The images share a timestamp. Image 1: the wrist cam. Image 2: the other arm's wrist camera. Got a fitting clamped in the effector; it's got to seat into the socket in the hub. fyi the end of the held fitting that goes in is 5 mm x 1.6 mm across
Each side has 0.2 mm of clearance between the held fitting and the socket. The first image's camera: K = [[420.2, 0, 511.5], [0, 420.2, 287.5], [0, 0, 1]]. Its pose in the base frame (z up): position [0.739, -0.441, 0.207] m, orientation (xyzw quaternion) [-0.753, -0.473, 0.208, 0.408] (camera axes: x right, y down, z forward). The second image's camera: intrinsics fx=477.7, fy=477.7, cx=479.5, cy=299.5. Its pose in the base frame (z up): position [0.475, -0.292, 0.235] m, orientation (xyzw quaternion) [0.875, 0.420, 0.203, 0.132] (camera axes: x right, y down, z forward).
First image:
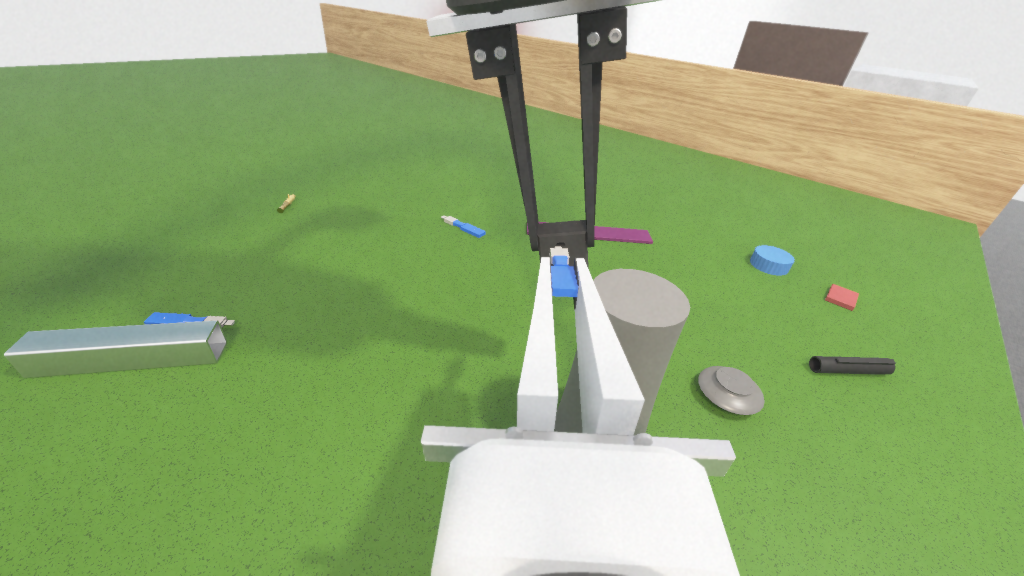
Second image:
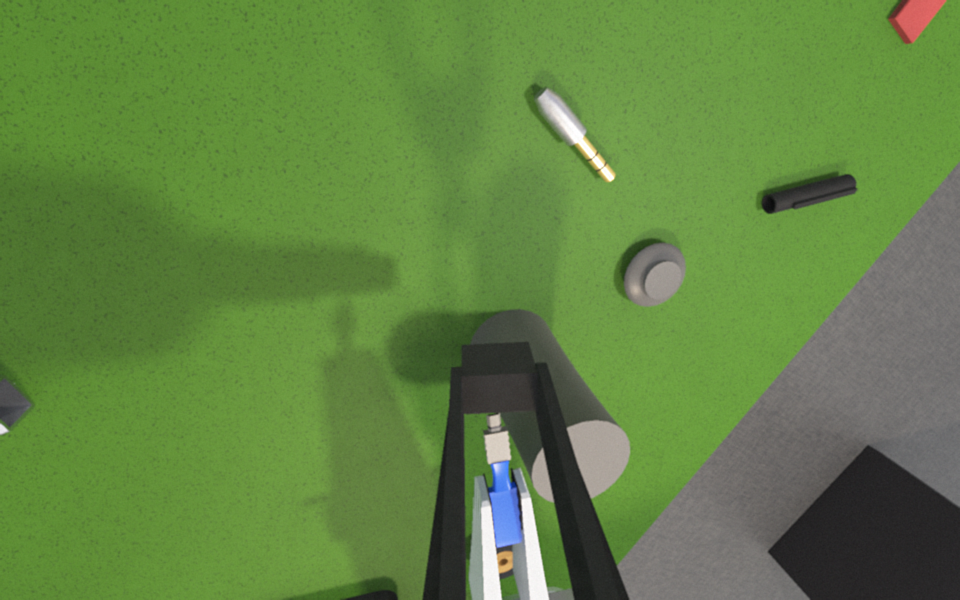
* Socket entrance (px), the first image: (560, 244)
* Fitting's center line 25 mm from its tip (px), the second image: (500, 474)
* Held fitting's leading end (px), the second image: (493, 414)
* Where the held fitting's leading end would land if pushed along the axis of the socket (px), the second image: (493, 405)
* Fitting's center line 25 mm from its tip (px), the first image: (560, 265)
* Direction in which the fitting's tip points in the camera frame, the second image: [-0.11, -0.96, -0.25]

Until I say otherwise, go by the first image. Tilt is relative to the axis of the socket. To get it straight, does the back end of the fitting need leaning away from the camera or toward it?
Away from the camera
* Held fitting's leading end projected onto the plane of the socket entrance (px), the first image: (558, 244)
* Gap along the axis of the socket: 4 mm
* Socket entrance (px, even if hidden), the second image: (496, 404)
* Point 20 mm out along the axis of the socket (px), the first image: (560, 262)
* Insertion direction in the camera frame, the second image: [-0.04, -0.93, -0.36]
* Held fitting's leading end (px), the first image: (557, 248)

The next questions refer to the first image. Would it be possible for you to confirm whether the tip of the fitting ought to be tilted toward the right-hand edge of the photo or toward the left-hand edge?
It ought to be tilted toward the right-hand edge.

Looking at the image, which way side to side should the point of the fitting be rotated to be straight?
Right

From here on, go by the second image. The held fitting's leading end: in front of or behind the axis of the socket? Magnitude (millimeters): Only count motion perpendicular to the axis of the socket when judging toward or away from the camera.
0 mm

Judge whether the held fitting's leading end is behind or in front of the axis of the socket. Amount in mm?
0 mm
